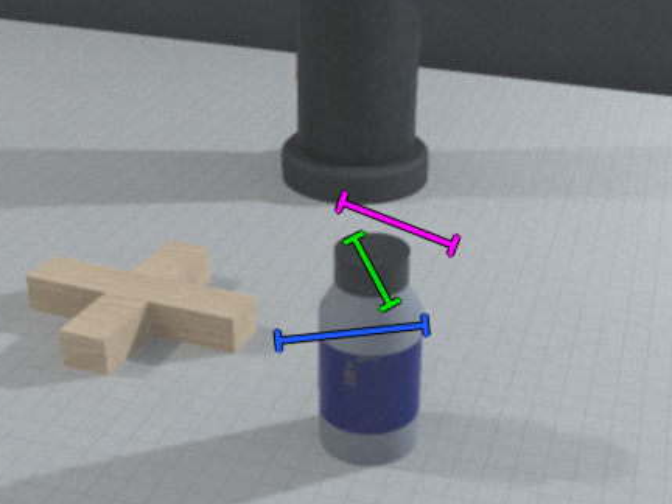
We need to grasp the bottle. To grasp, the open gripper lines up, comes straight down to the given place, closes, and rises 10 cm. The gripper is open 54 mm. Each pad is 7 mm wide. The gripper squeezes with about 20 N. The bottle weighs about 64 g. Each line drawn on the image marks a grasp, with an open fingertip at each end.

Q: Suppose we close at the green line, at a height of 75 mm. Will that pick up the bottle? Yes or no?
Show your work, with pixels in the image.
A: Open fingertips: (354, 237) and (389, 304)
Way in: clear.
The fingers overlap it by 9 mm from their tips.
Width at the pads: 27 mm
Once gripped, the pads press on it head-on.
Weight: about 64 g
Center of mass: (370, 356), 1 mm horizontally from the middle of where it's gripped
The pads can hold that.
Answer: Yes
